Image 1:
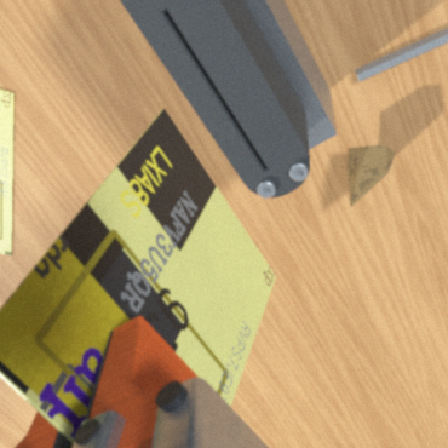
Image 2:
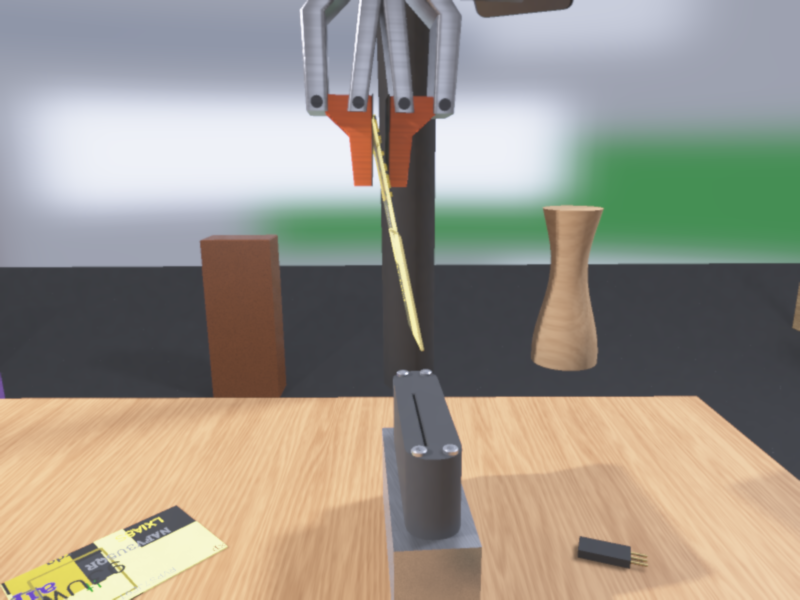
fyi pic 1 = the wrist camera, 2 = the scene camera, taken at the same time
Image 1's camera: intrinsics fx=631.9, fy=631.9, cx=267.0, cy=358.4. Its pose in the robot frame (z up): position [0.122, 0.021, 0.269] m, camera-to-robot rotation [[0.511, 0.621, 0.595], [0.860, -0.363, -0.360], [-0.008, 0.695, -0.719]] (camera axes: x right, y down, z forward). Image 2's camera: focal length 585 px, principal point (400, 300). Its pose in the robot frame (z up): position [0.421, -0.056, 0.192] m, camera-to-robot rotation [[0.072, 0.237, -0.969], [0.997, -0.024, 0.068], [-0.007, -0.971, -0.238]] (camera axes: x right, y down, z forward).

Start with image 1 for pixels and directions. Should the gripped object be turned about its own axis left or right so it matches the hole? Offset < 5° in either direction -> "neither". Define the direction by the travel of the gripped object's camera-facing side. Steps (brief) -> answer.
Across its tip, its midline runs from (166, 113) to (272, 273)
Matched to the hole, that would run from (167, 113) to (271, 273)
So it's rolled about 1° left
Answer: neither
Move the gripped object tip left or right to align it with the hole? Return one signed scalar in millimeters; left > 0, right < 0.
+4.9
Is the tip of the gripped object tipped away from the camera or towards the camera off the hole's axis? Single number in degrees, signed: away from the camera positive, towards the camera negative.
-3
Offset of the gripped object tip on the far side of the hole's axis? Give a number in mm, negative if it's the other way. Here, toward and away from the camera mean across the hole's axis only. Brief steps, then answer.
Image 1: tip at (223, 199), hole at (219, 97)
Image 2: tip at (415, 336), hole at (419, 416)
Let g be the gap along the axis, d the offset away from image 1's camera, and s the offset to the right in image 1
s ≈ 4.9 mm
In image 1 it looks 24.4 mm out along the axis: 0.37 g + 0.93 d - 0.03 s = 24.4
In image 2 it looks 32.8 mm out along the axis: 0.91 g - 0.35 d - 0.24 s = 32.8
Solving: g = 41.2 mm, d = 10.0 mm
Answer: +10.0
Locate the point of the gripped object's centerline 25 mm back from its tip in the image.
(195, 253)
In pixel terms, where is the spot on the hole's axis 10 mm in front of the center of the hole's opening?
(217, 111)
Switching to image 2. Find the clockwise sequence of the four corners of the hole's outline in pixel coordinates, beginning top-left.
(412, 394), (414, 394), (427, 444), (424, 444)
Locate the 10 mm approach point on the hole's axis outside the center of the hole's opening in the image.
(419, 396)
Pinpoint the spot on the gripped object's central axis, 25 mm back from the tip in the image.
(403, 277)
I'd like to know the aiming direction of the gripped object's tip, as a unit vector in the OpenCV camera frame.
[0.20, 0.97, 0.15]
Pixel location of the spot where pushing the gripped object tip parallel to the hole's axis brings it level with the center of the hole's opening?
(415, 427)
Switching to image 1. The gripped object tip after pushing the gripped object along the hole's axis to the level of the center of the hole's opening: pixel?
(231, 131)
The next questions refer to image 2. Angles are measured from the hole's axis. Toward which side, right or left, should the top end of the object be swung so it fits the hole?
right
